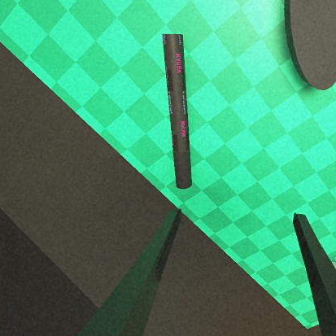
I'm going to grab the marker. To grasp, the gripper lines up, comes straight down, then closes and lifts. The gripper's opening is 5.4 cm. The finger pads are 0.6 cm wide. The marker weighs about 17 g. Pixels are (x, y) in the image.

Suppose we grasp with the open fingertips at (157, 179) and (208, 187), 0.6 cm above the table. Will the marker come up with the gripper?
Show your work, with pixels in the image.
Way in: clear.
The fingers overlap it by 1.1 cm from their tips.
Width at the pads: 1.6 cm
Once gripped, the pads press on it head-on.
Weight: about 17 g
Center of mass: (179, 119), 6.9 cm horizontally from the middle of where it's gripped
The pads can hold that.
Answer: Yes.
